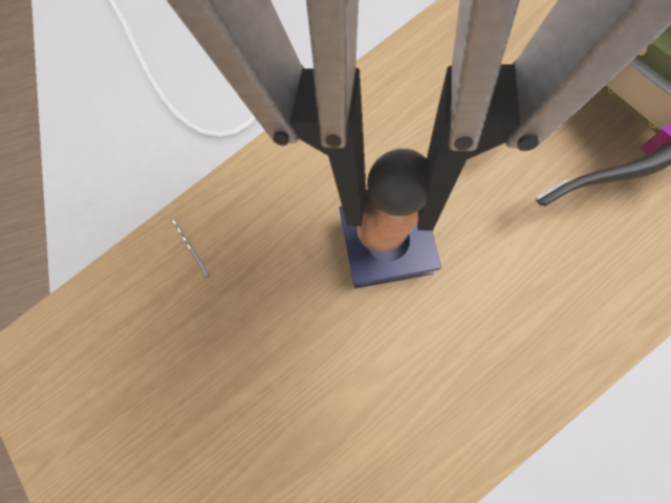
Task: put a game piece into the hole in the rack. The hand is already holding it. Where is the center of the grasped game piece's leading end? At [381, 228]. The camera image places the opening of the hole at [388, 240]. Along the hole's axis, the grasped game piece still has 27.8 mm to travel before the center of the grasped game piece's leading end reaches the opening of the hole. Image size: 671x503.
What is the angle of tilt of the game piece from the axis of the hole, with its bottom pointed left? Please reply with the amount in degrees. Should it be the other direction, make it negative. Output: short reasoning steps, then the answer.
Bottom at [381, 228]
50 mm back along its center line: [395, 195]
If it were straight, that would be at [388, 194]
The difference has a component of 6.7 px right
At about 2.48 px/mm, that's 6.7 / 2.48 = 2.7 mm
Its tail end leans asin(2.7 / 50) = 3° that way, so its bottom points left
So: 3
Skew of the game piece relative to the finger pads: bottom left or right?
Left
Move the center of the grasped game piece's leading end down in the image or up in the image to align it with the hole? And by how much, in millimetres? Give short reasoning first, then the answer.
Bottom at [381, 228], hole at [388, 240]
Gap along the axis ≈ 27.8 mm
Pushed straight in, it lands at [379, 241]
Its miss has a component of 0.9 px down in the image
Scale that way ≈ 1.5 px/mm
Offset = 0.9 / 1.5 = 0.6 mm
So: Up, 0.6 mm
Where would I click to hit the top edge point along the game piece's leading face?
[381, 206]
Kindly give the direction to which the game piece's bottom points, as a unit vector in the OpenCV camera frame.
[0.05, 0.19, 0.98]
